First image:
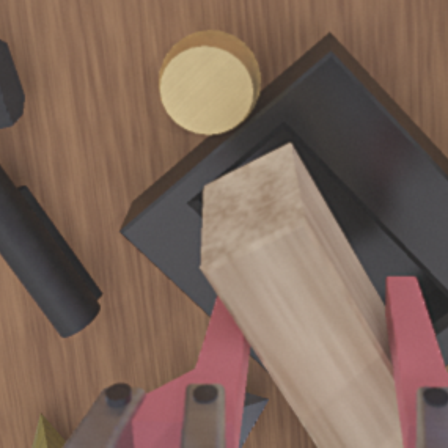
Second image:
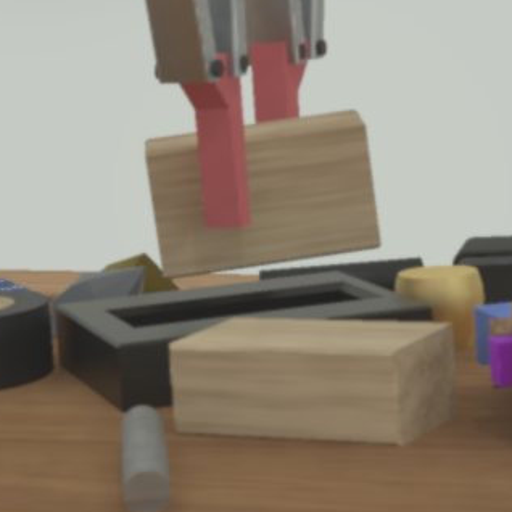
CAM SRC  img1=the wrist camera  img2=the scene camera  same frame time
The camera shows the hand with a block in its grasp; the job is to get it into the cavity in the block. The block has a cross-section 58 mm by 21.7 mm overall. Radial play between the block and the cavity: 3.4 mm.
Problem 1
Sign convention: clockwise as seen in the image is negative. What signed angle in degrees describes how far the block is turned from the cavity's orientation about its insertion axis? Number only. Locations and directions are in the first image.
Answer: -15
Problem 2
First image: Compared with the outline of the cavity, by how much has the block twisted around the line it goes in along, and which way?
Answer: Clockwise, 15°.
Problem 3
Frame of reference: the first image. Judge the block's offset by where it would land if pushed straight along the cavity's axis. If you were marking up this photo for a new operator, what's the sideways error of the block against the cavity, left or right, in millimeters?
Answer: Left, 5.6 mm
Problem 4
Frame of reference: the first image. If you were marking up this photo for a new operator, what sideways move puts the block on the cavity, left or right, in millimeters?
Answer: Right, 5.6 mm
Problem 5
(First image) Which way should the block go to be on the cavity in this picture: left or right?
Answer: right
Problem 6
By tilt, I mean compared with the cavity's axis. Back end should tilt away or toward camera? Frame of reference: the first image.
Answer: toward
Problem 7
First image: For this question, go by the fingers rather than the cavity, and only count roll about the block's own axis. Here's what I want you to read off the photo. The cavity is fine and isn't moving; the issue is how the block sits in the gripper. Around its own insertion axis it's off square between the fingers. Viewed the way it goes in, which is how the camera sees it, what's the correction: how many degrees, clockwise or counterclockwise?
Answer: 26 degrees clockwise
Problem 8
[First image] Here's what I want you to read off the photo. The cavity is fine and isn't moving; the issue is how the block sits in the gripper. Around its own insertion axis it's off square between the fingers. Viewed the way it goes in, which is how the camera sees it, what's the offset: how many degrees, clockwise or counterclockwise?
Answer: 26 degrees counterclockwise
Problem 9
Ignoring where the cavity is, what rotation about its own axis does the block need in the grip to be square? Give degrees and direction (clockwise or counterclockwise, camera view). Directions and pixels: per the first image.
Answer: 26° clockwise
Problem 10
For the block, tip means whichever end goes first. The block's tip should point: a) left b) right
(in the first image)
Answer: b
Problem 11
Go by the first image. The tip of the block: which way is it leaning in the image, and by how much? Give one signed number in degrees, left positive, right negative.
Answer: 6°
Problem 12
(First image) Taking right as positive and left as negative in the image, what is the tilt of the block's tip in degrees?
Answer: -6°
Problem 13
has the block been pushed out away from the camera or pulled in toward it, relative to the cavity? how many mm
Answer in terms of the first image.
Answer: pulled in toward the camera, 6.3 mm
